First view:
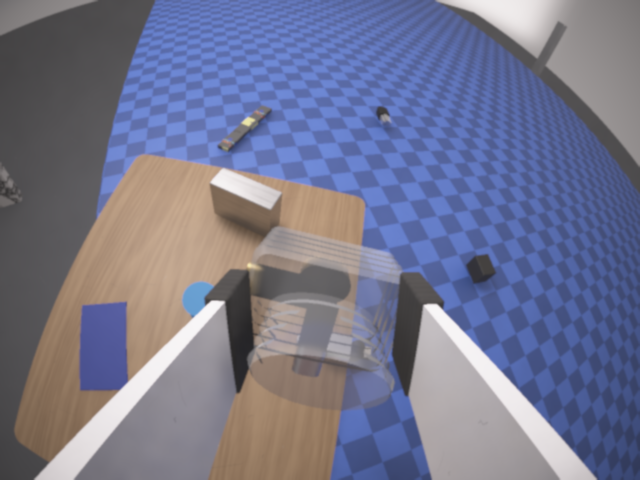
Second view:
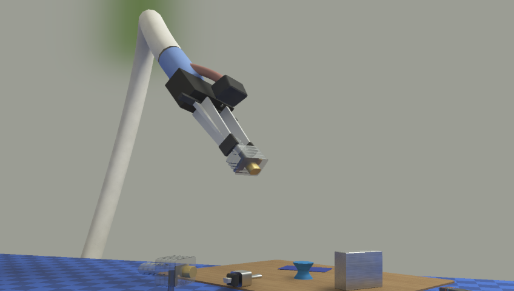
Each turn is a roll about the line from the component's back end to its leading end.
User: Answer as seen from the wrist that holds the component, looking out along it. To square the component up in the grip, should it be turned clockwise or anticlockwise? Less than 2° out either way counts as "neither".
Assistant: anticlockwise
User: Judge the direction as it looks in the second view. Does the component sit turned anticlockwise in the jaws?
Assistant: yes
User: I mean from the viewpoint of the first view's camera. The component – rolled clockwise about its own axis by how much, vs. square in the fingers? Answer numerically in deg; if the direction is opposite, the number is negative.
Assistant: 13
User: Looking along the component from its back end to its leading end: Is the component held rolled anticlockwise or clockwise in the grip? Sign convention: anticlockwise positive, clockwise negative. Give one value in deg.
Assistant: -13
